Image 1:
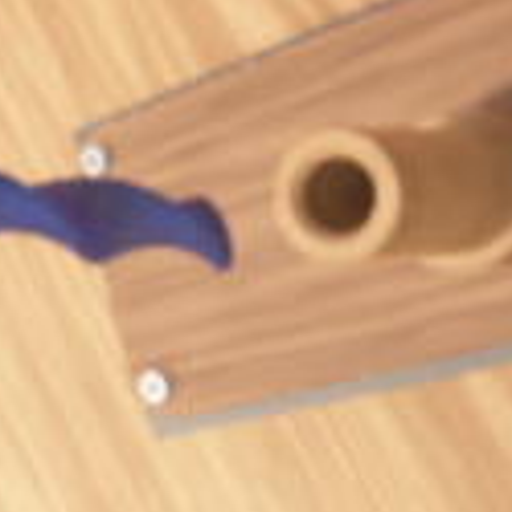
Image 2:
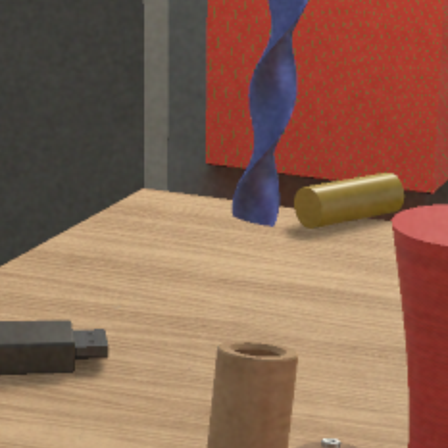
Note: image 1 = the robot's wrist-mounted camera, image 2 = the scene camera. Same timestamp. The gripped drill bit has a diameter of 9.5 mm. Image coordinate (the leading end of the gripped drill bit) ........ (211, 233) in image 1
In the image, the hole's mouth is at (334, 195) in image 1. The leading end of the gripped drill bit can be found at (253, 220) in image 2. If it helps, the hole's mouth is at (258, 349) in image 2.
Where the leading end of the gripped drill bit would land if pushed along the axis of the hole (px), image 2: (240, 345)
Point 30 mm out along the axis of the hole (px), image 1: (179, 199)
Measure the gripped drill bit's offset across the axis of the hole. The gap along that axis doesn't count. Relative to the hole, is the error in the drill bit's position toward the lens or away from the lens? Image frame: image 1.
Toward the lens
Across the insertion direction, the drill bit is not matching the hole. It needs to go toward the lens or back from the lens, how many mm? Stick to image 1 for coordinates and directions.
Back from the lens, 1.5 mm.
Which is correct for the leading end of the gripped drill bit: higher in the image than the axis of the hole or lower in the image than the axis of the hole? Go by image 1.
Lower
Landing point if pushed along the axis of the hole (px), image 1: (347, 227)
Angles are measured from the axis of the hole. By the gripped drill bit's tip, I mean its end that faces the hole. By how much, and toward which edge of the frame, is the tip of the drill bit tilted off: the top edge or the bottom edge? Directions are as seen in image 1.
5° toward the bottom edge
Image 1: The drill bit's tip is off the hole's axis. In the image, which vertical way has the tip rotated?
Down
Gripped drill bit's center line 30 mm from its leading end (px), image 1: (34, 214)
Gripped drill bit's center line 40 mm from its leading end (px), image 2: (282, 28)
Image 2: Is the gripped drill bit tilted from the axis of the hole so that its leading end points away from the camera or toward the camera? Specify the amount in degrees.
Away, 5°
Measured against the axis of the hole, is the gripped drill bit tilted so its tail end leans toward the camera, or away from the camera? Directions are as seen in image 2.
Toward
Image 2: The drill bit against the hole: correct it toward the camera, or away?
toward the camera
